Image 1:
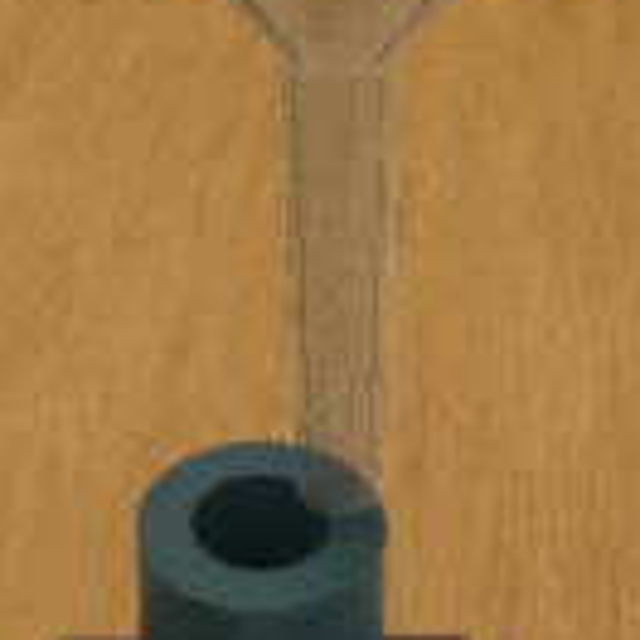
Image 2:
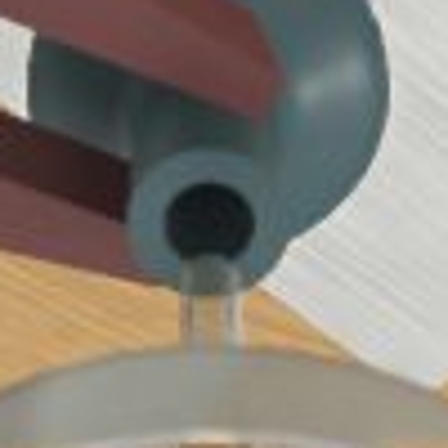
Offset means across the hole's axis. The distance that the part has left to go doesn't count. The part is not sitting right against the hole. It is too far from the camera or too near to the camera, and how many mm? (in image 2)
Too far from the camera, by 6 mm.
